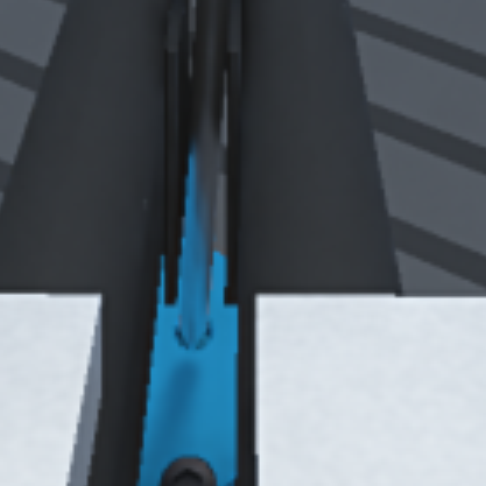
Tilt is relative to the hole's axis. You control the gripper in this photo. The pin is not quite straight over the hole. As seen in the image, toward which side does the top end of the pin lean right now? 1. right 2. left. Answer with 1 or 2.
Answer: 1
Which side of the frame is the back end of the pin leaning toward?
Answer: Right
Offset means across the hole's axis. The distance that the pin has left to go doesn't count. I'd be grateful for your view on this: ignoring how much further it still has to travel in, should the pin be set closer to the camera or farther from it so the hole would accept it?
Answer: farther
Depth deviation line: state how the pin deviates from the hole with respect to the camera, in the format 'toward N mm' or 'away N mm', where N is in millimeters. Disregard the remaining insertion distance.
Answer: toward 3.0 mm
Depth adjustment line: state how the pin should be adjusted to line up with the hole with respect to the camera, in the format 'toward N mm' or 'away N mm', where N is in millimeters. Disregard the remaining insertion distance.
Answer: away 3.0 mm
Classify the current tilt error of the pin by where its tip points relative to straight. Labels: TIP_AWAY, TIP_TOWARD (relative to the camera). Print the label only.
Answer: TIP_TOWARD
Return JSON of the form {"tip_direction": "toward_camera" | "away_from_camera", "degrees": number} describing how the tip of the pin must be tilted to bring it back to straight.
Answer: {"tip_direction": "away_from_camera", "degrees": 1.9}
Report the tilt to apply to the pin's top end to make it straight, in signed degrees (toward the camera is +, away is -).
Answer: +1.9°
